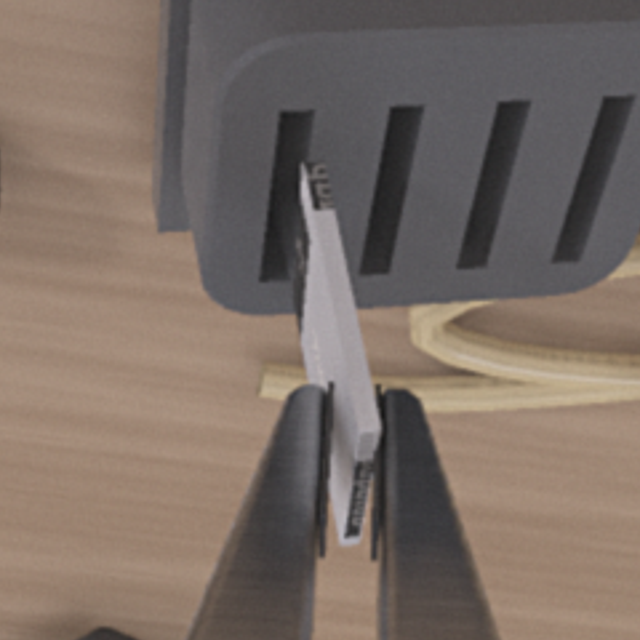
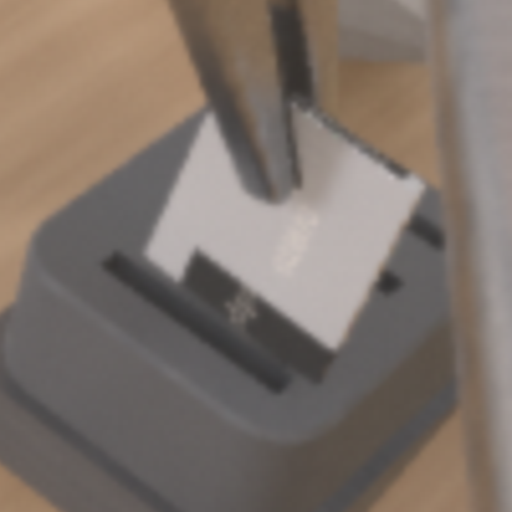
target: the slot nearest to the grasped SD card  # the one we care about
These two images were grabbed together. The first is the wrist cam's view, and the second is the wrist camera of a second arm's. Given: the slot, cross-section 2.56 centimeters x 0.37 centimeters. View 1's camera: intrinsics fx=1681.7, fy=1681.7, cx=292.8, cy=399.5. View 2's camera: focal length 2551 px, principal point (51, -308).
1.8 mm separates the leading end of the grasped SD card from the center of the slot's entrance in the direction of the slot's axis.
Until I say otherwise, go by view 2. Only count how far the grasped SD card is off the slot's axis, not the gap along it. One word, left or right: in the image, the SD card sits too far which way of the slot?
right
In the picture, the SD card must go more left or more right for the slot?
More left
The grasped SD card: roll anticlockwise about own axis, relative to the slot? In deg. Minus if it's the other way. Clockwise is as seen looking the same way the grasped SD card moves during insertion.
4
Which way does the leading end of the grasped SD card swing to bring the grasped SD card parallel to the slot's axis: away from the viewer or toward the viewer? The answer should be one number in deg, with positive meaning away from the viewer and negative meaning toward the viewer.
-3
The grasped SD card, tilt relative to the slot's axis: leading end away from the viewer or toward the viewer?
away
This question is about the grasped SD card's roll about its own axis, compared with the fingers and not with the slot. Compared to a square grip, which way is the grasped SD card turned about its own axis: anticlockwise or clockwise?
clockwise
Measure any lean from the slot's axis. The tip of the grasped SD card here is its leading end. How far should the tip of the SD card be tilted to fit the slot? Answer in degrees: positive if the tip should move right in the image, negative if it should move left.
+6°
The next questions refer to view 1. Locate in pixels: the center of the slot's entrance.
(285, 200)
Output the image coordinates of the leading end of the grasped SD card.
(306, 231)
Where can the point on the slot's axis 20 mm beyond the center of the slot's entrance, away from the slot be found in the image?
(319, 343)
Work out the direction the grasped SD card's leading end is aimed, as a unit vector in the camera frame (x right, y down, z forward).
[-0.16, -0.85, 0.50]
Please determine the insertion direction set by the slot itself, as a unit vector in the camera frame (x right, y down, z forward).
[-0.17, -0.78, 0.60]
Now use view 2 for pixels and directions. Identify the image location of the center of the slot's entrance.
(195, 321)
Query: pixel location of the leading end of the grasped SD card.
(233, 316)
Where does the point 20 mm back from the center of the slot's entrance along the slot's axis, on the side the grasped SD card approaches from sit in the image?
(235, 189)
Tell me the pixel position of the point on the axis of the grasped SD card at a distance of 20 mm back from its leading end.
(291, 197)
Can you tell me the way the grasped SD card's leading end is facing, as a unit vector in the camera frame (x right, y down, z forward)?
[-0.27, 0.78, 0.57]
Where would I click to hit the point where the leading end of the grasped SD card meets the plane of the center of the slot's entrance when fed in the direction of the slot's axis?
(229, 327)
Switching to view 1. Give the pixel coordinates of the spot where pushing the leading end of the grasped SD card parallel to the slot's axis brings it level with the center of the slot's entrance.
(304, 220)
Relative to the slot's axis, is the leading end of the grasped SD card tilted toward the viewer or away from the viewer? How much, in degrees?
7° toward
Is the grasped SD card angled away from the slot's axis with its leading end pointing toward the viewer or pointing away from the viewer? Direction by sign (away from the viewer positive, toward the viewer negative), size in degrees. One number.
-7
